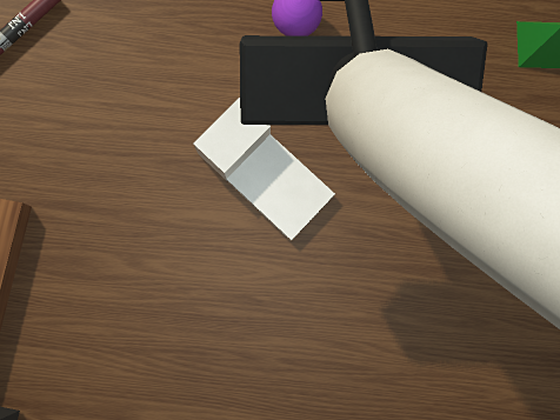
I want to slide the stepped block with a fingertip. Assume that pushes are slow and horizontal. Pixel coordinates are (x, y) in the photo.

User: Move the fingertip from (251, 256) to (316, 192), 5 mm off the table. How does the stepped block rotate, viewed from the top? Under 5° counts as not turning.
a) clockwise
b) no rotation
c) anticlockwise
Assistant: c
